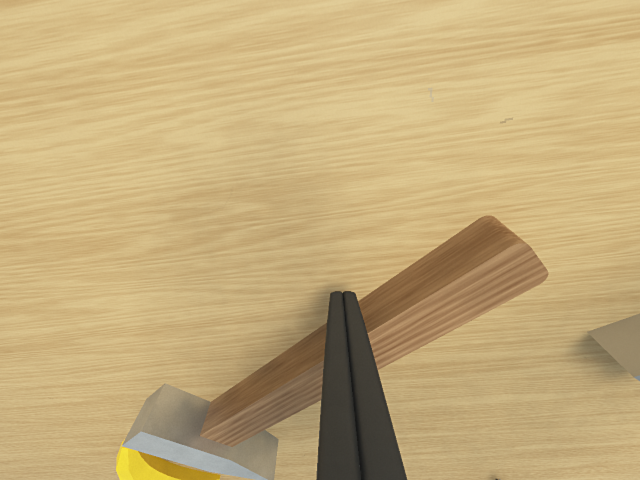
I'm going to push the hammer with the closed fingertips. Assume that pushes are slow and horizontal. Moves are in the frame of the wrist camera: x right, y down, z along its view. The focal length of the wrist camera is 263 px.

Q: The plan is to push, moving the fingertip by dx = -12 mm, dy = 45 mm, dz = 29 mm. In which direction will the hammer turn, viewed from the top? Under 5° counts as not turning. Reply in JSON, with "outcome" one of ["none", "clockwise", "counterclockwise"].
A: {"outcome": "clockwise"}
